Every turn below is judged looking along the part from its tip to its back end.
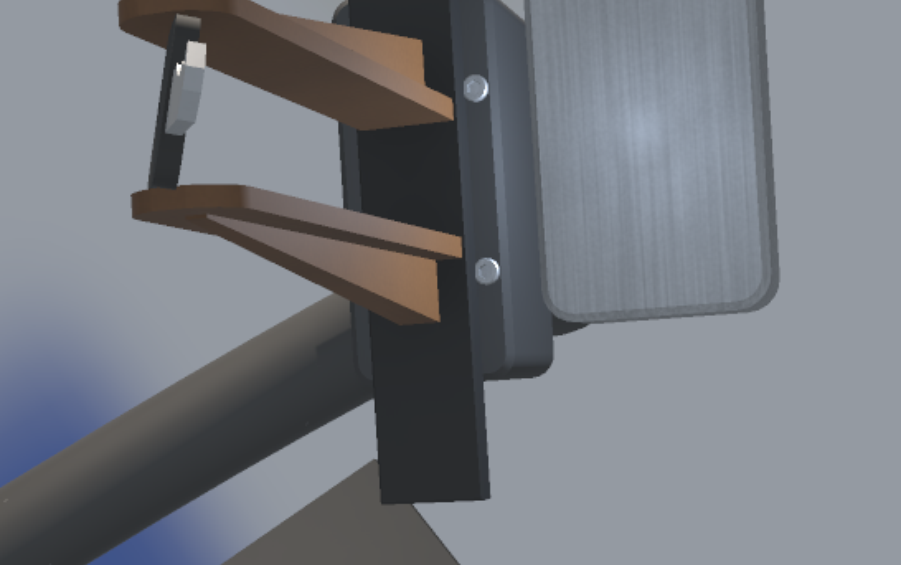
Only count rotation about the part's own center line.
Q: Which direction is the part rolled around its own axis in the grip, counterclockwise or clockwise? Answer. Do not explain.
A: Clockwise
